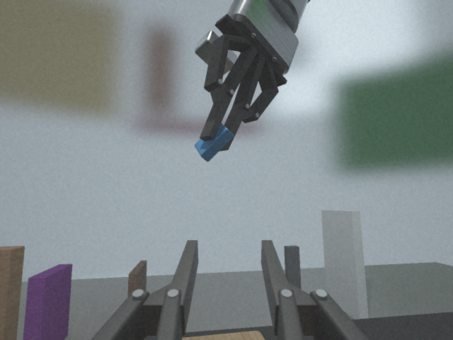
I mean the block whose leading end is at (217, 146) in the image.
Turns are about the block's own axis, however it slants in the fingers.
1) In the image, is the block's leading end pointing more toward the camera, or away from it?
toward
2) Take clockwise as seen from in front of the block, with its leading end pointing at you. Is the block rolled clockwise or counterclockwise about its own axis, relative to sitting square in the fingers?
clockwise
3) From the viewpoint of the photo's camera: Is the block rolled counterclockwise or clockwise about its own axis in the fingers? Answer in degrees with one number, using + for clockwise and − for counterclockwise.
6
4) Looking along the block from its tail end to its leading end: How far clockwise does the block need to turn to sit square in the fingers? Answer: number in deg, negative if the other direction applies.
6
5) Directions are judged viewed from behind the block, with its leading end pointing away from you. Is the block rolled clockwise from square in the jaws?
no
